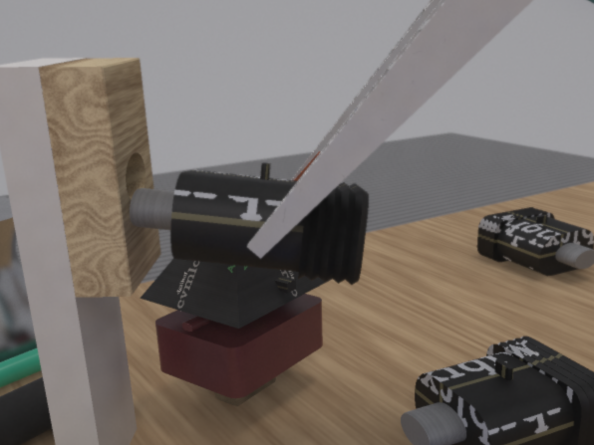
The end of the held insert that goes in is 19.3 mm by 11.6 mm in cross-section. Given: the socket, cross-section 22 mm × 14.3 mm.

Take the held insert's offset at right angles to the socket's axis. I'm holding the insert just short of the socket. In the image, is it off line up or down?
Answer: down
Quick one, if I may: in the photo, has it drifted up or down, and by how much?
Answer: Down, 8.9 mm
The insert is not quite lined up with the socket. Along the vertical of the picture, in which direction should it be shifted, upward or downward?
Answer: Upward
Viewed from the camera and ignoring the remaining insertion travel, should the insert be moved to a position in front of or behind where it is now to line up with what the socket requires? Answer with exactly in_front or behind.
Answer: behind
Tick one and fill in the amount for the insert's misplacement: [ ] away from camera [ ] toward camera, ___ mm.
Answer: Toward camera, 3.7 mm
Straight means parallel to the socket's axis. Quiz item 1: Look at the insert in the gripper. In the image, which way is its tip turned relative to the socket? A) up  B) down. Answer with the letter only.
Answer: A
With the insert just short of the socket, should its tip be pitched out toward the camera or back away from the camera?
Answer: Back away from the camera
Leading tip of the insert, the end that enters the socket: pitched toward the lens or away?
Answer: Toward the lens
